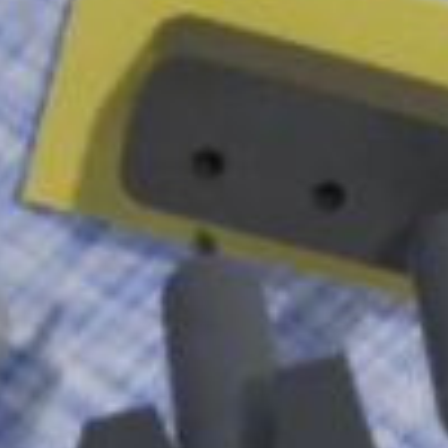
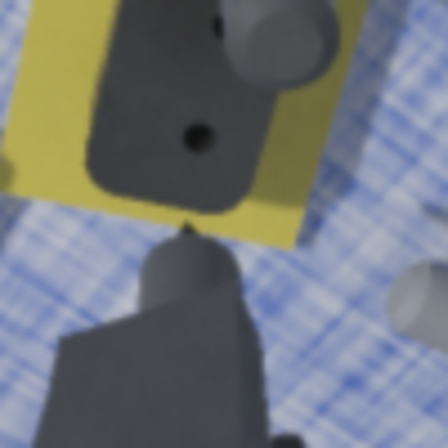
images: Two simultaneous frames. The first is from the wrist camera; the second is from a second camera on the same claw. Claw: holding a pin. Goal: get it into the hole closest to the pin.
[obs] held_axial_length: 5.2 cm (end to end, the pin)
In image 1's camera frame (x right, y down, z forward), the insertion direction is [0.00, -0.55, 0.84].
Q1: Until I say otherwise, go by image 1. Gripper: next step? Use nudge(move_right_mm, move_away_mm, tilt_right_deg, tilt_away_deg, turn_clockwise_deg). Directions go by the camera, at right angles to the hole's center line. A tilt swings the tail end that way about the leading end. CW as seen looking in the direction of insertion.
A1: nudge(0.6, 1.7, -5, -1, 0)
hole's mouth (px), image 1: (207, 164)
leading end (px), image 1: (200, 228)
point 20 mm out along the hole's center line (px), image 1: (206, 241)
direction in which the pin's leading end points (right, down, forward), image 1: [-0.09, -0.56, 0.82]
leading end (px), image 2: (187, 221)
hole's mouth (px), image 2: (199, 138)
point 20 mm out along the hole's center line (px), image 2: (201, 215)
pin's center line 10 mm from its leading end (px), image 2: (189, 258)
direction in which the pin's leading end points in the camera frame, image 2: [-0.02, -0.46, 0.89]
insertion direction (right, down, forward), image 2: [0.00, -0.54, 0.84]
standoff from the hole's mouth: 20.1 mm
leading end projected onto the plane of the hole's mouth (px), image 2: (186, 143)
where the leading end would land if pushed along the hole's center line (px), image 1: (202, 152)
